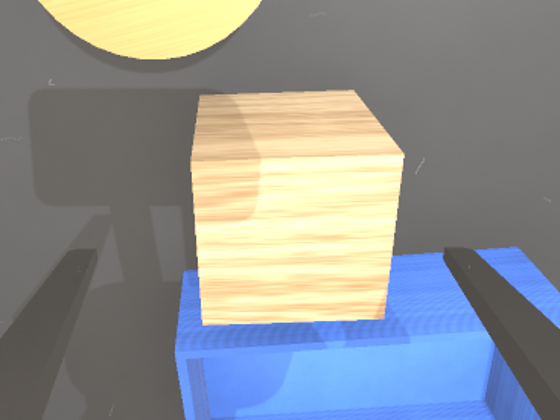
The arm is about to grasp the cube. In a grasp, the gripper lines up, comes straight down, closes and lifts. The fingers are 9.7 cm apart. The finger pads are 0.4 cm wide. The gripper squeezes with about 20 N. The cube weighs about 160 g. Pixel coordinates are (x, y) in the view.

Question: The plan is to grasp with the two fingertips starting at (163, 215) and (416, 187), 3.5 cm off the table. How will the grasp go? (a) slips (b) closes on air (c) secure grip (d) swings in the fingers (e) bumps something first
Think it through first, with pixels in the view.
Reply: Way in: clear.
The fingers overlap it by 2.9 cm from their tips.
Width at the pads: 6.4 cm
Once gripped, the pads press on it about 5° from head-on.
Weight: about 160 g
Center of mass: (284, 197), 0.1 cm horizontally from the middle of where it's gripped
The pads can hold that.
Answer: c
